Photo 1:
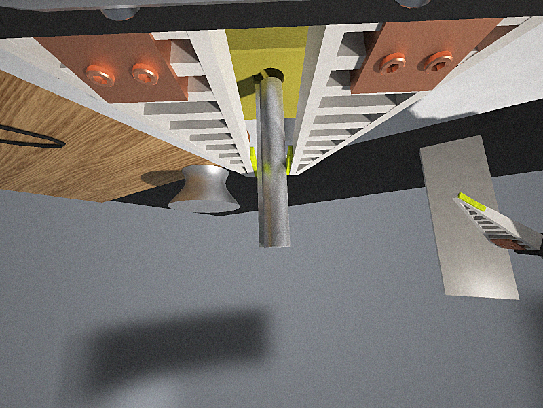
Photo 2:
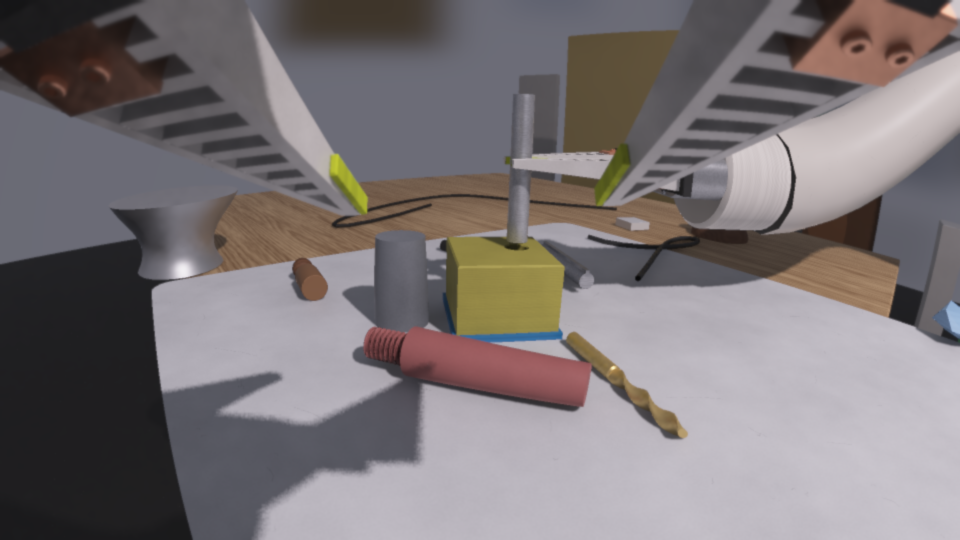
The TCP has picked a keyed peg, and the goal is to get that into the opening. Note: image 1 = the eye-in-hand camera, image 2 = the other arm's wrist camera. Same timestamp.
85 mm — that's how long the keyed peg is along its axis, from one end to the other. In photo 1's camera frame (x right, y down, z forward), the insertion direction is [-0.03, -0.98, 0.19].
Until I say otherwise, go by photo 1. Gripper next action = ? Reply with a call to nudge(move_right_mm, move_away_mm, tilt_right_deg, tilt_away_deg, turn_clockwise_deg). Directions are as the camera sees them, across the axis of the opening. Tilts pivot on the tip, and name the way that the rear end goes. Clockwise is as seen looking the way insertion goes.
nudge(0.0, 0.0, 0, 0, 0)

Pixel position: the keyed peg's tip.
[270, 85]

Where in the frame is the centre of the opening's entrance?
[270, 78]

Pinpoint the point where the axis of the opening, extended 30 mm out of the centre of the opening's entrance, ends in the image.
[272, 130]

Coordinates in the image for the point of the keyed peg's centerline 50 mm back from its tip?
[274, 174]

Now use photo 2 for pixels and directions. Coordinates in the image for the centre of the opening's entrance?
[516, 247]

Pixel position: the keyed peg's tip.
[516, 240]

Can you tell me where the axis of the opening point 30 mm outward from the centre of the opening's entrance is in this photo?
[519, 196]

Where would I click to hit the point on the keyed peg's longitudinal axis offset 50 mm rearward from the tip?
[521, 155]

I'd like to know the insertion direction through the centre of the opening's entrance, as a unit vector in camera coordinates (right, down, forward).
[-0.04, 0.95, 0.30]

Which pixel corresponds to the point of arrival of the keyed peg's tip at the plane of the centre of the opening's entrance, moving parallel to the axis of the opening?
[516, 247]

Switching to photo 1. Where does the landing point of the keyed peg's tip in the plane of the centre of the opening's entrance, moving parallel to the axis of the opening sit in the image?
[270, 78]
